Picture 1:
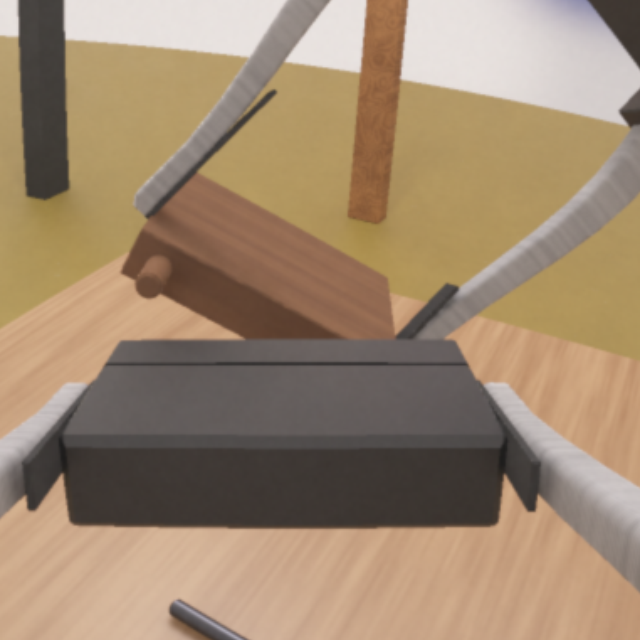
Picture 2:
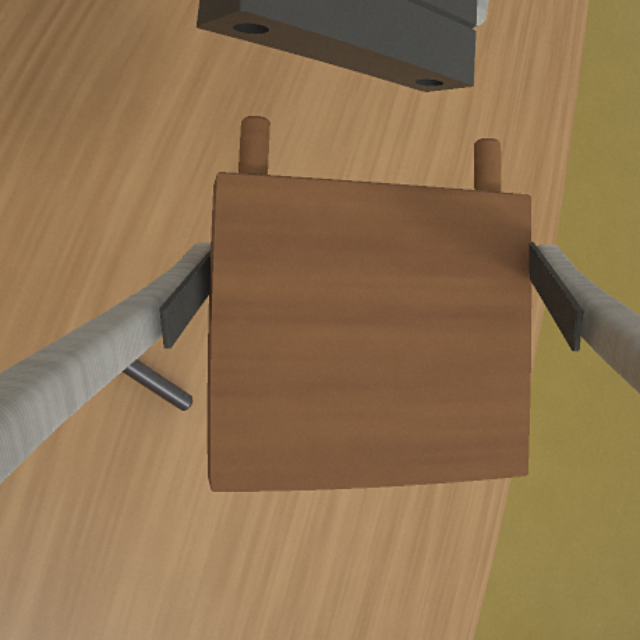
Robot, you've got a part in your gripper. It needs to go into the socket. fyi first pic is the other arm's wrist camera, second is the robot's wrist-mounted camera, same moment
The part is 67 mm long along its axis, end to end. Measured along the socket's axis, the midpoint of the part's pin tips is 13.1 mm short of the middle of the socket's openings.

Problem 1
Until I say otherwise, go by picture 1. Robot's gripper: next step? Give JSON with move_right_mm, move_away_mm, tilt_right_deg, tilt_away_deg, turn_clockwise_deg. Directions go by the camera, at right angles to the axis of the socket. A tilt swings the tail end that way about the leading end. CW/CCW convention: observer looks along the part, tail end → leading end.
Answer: {"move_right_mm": 6.6, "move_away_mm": 1.4, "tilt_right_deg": -2, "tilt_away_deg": 7, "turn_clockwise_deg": 30}

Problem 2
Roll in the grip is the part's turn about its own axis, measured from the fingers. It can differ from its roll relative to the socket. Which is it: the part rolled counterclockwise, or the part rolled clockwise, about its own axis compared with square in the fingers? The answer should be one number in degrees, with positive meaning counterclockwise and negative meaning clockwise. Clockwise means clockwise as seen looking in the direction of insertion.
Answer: -17
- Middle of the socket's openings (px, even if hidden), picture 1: x=287, y=377
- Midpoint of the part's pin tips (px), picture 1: x=255, y=343
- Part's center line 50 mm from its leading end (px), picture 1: x=274, y=259
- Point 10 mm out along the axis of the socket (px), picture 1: x=288, y=358
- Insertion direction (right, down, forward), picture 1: [0.00, 0.37, -0.93]
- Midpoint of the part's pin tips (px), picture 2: x=376, y=129
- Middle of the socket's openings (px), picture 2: x=350, y=57
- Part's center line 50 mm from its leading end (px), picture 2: x=372, y=392
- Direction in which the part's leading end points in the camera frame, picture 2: [0.01, -0.99, 0.11]
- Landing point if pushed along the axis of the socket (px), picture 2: x=381, y=63
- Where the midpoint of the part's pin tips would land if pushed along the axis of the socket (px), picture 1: x=251, y=366

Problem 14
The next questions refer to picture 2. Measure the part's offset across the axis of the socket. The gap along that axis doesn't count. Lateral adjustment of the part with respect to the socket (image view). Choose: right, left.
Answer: Left
